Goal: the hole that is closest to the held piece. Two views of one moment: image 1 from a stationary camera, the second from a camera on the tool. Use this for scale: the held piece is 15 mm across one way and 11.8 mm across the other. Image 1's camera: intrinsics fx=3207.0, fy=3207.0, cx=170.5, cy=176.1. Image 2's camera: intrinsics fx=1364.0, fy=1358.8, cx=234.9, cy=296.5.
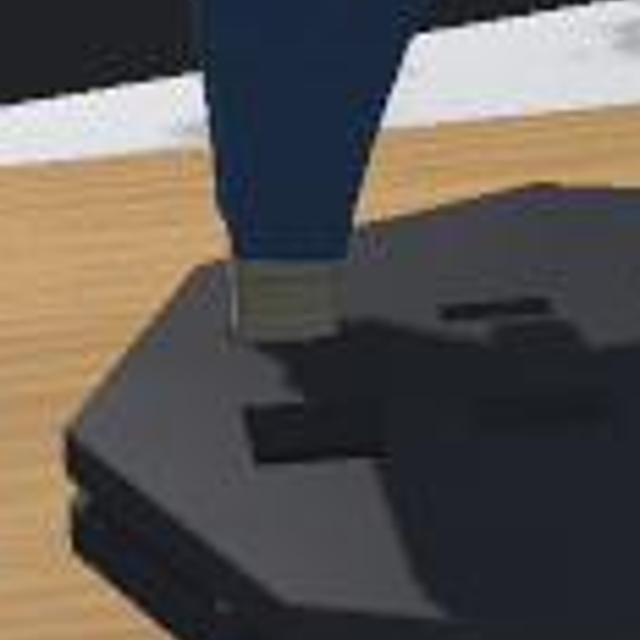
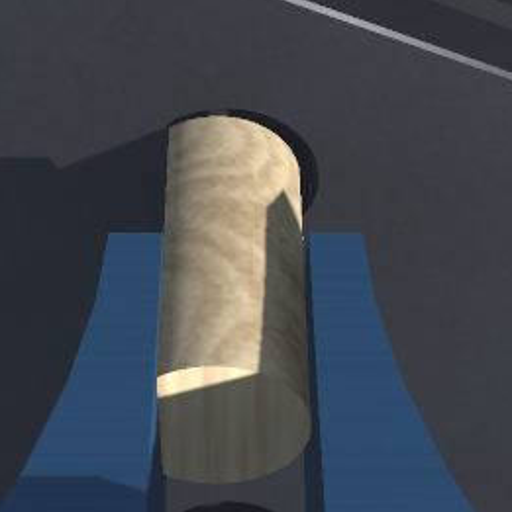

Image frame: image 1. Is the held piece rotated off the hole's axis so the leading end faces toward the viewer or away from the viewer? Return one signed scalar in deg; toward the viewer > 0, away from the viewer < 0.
0
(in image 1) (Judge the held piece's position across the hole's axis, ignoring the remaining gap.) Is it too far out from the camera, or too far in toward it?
Too far in toward the camera, 0.7 mm.
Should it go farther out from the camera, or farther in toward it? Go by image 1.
Farther out from the camera, 0.7 mm.
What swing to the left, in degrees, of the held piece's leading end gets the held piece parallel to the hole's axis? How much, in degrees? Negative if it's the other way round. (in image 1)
0
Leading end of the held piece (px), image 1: (285, 328)
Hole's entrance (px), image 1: (287, 327)
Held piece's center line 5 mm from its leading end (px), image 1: (284, 296)
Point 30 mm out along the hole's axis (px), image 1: (277, 129)
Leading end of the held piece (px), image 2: (218, 179)
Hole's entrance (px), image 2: (226, 180)
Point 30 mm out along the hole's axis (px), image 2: (224, 442)
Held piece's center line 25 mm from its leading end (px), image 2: (215, 391)
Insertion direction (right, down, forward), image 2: [0.00, -0.73, 0.68]
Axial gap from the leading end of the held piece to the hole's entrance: 0.1 mm
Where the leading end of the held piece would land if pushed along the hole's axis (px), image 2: (218, 178)
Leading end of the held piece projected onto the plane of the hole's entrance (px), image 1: (286, 329)
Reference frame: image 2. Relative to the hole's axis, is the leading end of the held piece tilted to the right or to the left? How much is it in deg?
0°
